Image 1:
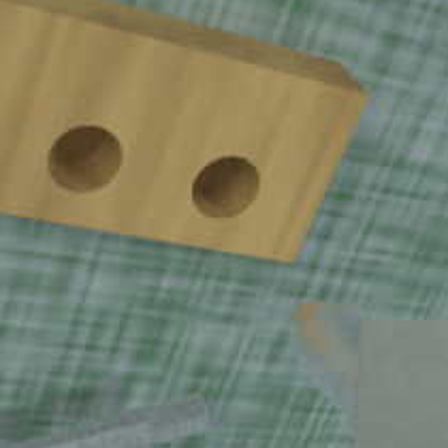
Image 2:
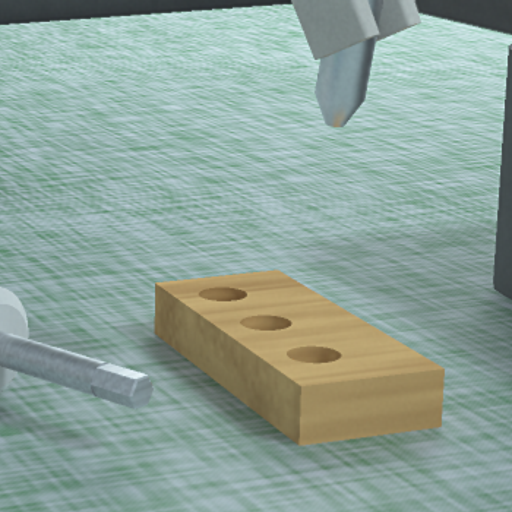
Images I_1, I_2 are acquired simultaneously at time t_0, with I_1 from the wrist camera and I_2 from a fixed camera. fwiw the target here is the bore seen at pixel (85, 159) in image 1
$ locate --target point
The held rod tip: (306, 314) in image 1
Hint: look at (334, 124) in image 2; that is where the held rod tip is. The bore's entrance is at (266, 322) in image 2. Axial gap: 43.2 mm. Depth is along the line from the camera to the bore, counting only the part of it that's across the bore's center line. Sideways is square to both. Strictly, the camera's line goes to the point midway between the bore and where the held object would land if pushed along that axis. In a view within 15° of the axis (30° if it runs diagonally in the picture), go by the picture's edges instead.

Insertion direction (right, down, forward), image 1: [-0.33, -0.55, 0.77]
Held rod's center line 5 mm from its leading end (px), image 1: (330, 337)

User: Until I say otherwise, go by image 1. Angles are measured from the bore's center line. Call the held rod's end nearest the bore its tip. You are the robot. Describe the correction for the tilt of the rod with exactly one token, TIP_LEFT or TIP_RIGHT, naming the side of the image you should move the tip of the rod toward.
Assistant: TIP_RIGHT
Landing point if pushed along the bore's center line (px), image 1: (196, 140)
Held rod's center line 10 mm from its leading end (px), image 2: (343, 73)
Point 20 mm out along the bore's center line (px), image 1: (120, 234)
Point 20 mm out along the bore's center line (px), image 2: (268, 227)
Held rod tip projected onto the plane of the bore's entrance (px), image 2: (326, 340)

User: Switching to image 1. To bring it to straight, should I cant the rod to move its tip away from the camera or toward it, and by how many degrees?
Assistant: Tip away from the camera, 4.3°

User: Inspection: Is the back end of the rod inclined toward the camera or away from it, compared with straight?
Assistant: The back end is inclined 4.3° away from the camera.
